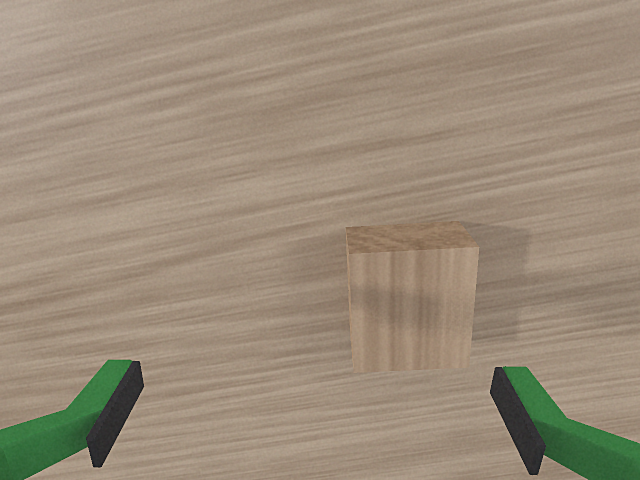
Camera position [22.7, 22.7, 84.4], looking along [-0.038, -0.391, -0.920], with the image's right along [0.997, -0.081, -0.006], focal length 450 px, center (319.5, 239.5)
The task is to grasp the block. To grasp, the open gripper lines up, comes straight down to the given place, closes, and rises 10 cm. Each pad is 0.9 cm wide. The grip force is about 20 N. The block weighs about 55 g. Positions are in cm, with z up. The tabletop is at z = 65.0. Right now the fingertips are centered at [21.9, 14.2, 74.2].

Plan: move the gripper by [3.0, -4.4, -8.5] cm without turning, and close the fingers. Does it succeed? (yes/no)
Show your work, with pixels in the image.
Open fingertips: [286, 326] and [487, 329]
Their height above the table: 0.7 cm
Way in: clear.
The fingers overlap it by 2.3 cm from their tips.
Width at the pads: 5.1 cm
Once gripped, the pads press on it head-on.
Weight: about 55 g
Center of mass: [406, 296], 2.3 cm horizontally from the middle of where it's gripped
The pads can hold that.
Answer: yes

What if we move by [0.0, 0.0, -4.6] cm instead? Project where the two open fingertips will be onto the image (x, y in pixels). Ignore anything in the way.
[187, 292] and [449, 297]

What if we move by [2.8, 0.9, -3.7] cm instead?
[254, 276] and [538, 281]
